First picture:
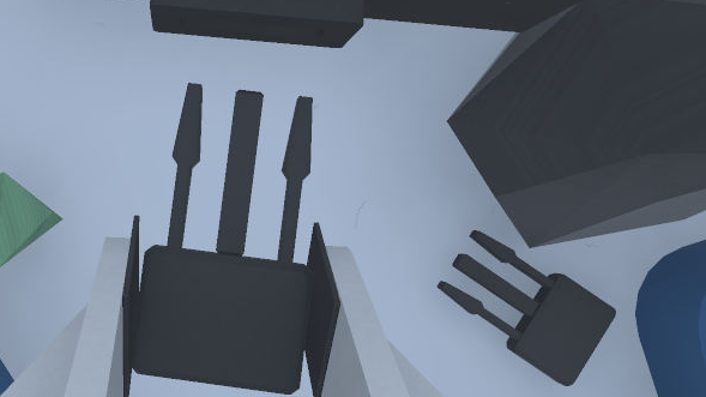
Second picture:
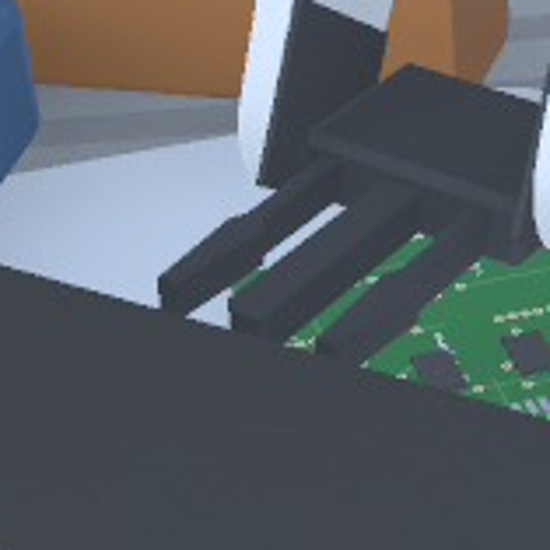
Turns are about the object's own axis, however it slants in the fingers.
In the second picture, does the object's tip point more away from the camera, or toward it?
Toward
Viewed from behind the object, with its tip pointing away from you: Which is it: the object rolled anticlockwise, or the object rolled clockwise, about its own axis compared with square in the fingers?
Anticlockwise
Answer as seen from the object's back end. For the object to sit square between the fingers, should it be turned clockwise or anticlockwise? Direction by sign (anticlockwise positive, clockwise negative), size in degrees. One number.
-5
